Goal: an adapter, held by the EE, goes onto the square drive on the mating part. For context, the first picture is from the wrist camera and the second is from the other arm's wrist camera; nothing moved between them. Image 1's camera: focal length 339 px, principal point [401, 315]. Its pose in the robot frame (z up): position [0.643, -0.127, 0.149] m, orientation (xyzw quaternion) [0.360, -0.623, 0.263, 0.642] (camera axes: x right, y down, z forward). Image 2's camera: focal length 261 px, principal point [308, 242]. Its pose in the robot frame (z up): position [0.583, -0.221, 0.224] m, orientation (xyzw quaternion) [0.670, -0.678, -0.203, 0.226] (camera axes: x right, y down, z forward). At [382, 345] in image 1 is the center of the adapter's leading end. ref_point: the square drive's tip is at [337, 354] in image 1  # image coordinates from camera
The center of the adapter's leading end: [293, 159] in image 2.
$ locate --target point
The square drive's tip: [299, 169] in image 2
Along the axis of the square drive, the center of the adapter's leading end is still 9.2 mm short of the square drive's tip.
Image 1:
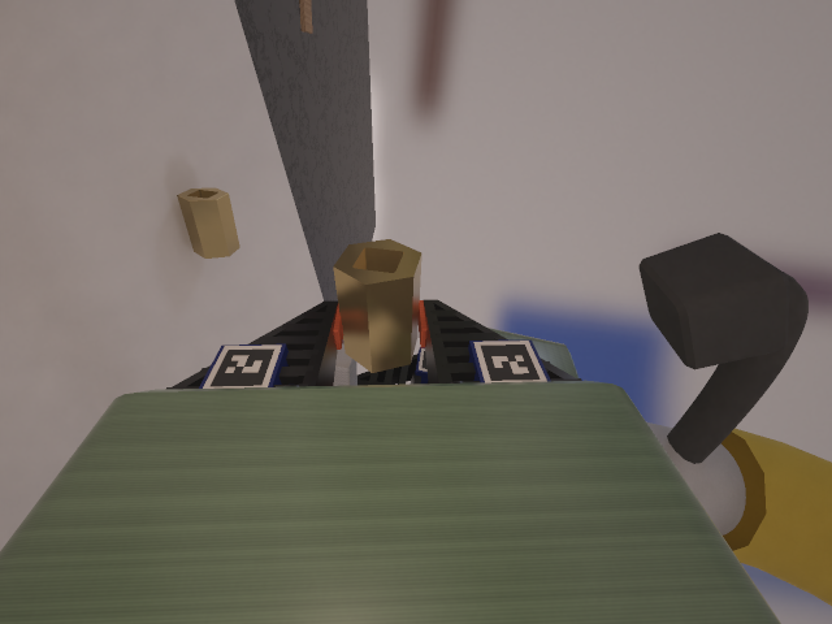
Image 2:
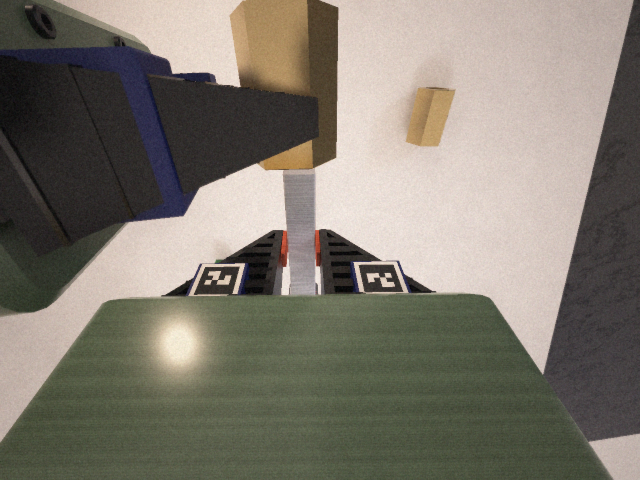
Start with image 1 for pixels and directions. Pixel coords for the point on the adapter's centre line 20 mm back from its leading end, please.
[380, 303]

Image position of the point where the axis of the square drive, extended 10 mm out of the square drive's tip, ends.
[335, 335]

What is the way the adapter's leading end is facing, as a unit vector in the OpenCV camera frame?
[-0.01, 0.77, 0.64]

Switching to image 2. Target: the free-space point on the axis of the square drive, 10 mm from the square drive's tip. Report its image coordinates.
[298, 143]

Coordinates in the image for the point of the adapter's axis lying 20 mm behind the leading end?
[288, 88]

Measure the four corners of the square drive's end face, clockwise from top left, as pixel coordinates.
[284, 164], [314, 164], [315, 174], [282, 174]

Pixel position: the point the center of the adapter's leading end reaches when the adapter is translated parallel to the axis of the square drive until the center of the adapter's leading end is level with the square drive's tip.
[294, 186]

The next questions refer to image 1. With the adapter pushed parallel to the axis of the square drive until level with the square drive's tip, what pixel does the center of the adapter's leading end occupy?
[381, 362]

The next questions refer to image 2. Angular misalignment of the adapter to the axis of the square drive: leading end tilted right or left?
right

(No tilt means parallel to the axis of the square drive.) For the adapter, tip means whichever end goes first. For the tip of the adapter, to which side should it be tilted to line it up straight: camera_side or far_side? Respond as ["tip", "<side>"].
["tip", "far_side"]

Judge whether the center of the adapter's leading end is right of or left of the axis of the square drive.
left

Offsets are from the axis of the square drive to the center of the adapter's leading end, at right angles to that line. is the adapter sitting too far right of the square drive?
no

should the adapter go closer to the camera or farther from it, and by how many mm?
farther from the camera, 18 mm

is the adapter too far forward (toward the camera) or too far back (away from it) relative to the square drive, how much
too far forward, 18 mm

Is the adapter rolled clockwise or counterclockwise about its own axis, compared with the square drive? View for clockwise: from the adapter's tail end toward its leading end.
clockwise
